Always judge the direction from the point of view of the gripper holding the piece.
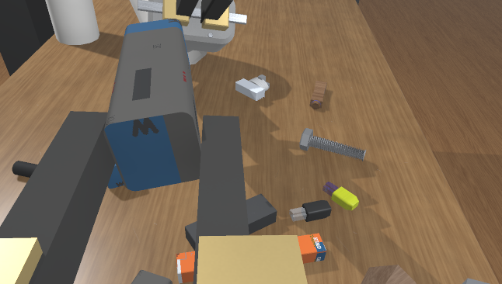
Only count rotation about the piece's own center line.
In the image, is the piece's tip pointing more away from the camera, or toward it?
Away
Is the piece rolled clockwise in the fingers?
No
